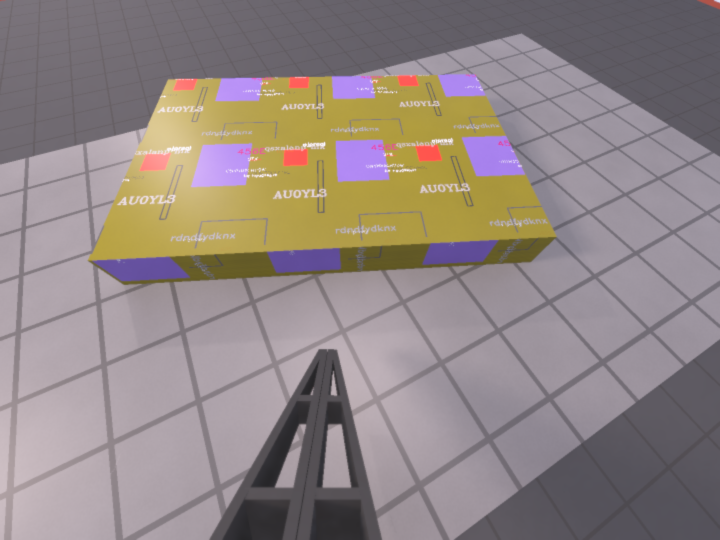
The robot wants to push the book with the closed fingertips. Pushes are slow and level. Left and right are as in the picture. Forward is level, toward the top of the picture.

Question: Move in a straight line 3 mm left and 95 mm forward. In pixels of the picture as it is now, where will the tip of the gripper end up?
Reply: (330, 182)

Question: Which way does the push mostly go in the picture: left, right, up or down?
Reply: up

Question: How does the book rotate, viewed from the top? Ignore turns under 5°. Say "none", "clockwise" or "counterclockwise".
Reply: none
